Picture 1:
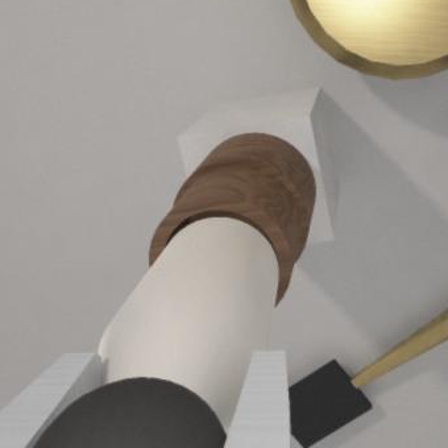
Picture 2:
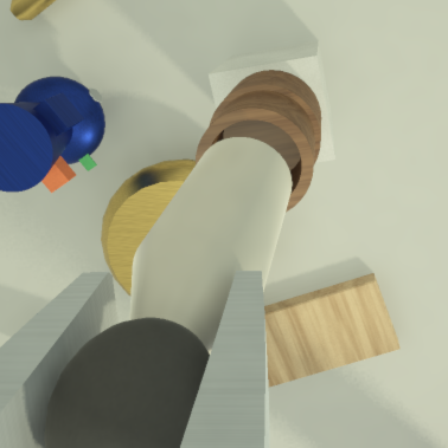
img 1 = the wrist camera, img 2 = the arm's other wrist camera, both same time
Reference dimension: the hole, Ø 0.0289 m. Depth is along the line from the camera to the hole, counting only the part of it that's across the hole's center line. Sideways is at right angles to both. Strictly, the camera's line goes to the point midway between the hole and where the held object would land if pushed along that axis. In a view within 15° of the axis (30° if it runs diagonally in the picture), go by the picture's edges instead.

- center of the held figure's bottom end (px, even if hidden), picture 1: [220, 273]
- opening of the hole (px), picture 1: [220, 263]
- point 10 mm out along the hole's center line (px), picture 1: [211, 282]
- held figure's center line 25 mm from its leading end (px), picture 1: [200, 319]
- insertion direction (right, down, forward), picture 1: [0.01, -0.24, 0.97]
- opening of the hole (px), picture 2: [254, 165]
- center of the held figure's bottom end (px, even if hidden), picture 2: [244, 180]
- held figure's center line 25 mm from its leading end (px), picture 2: [221, 229]
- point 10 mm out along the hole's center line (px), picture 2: [249, 177]
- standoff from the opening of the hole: 8.3 mm
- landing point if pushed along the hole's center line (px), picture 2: [248, 170]
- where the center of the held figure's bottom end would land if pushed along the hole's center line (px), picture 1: [227, 258]
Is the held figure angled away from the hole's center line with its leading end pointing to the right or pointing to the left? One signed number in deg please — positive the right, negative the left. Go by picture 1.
-1
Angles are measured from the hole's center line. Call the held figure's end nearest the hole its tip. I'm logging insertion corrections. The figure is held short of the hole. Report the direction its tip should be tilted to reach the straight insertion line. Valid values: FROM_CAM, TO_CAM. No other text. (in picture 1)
TO_CAM
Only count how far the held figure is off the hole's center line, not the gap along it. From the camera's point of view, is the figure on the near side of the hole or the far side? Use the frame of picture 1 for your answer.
The near side.
